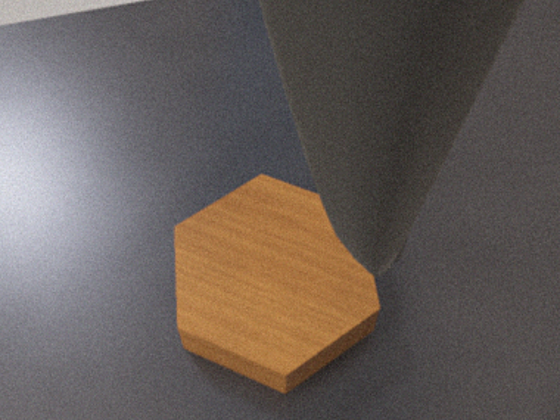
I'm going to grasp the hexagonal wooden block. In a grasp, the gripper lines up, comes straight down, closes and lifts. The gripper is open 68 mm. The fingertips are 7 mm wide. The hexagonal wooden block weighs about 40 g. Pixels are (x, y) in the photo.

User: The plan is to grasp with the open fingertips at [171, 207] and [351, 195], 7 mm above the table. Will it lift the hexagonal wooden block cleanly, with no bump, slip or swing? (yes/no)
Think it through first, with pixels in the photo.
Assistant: Way in: clear.
The fingers overlap it by 11 mm from their tips.
They meet a corner or a slope.
That's too steep for friction to hold.
Answer: no
